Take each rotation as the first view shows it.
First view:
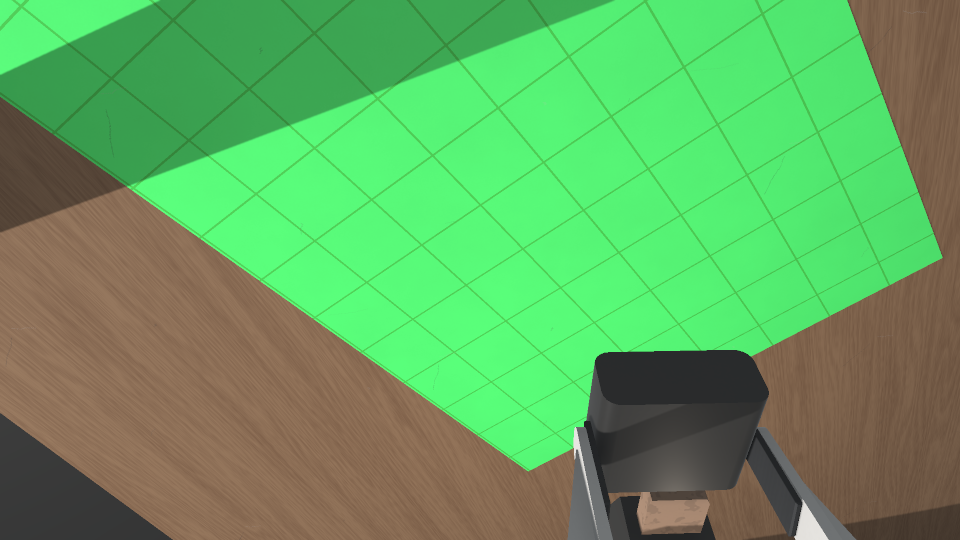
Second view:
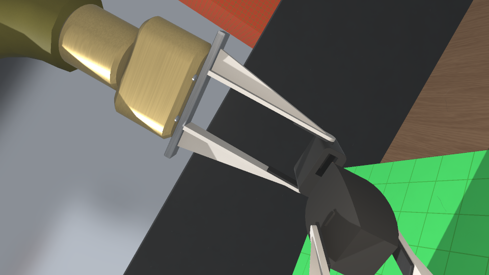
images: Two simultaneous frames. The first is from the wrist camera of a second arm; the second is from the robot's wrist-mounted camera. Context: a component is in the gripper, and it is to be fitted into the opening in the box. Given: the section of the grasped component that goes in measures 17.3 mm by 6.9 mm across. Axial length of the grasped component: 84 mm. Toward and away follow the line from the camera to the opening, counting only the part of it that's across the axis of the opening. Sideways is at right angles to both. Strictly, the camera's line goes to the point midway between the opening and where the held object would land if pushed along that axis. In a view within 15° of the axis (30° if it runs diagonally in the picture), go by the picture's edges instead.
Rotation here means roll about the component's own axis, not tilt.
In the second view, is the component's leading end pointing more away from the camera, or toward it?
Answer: Away
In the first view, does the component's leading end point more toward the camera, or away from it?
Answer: Toward
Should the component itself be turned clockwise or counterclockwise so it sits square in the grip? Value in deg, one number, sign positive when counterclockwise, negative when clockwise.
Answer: -28
